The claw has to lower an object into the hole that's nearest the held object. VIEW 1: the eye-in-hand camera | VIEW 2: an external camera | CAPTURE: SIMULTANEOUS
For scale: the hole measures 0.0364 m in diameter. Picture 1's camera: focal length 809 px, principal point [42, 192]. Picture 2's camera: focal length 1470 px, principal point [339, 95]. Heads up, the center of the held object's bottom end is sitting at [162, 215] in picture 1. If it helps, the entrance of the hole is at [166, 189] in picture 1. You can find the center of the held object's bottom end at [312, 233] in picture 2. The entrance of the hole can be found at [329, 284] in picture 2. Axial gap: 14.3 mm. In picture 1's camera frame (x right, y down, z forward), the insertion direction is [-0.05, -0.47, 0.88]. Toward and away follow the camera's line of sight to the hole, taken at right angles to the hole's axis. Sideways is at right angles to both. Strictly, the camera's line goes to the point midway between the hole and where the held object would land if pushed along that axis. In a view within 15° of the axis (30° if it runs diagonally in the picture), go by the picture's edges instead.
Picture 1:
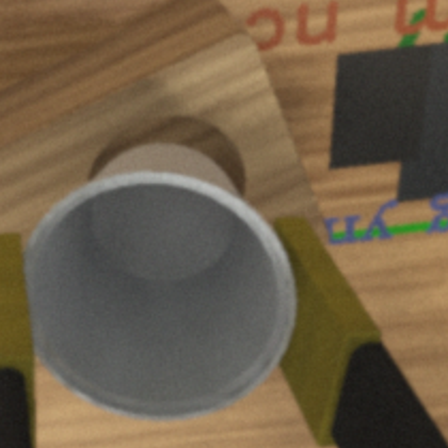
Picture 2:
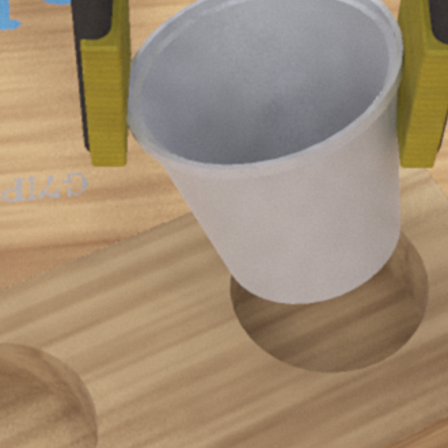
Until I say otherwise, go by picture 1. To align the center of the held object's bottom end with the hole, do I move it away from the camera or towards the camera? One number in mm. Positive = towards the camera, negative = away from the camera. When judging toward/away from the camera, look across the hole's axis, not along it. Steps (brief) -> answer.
Picture 1: leading end at [162, 215], hole at [166, 189]
Picture 2: leading end at [312, 233], hole at [329, 284]
Let g be the gap along the axis, d the offset away from picture 1's camera, and s the offset to the right in picture 1
s ≈ -2.7 mm
In picture 1 it looks 4.8 mm out along the axis: 0.5 g + 0.86 d + 0.01 s = 4.8
In picture 2 it looks 8.7 mm out along the axis: 0.54 g - 0.75 d + 0.38 s = 8.7
Solving: g = 14.3 mm, d = -2.7 mm
Answer: -2.7

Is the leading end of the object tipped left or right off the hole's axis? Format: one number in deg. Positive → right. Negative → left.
9

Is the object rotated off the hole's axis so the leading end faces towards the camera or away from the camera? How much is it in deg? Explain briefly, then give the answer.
Leading end at [162, 215]
30 mm back along its center line: [154, 278]
If it were straight, that would be at [192, 300]
The difference has a component of 29.6 px towards the camera
At about 4.61 px/mm, that's 29.6 / 4.61 = 6.4 mm
Its tail end leans asin(6.4 / 30) = 12° that way, so its leading end points away from the camera
Answer: 12 deg away

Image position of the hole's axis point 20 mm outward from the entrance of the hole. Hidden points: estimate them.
[183, 235]

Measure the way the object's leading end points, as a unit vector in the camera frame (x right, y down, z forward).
[0.18, -0.34, 0.92]

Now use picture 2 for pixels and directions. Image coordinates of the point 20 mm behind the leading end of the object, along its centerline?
[287, 153]

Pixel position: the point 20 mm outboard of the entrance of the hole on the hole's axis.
[333, 221]

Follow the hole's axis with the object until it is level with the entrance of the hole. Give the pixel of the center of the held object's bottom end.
[310, 278]

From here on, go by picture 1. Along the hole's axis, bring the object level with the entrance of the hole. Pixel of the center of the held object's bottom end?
[150, 184]
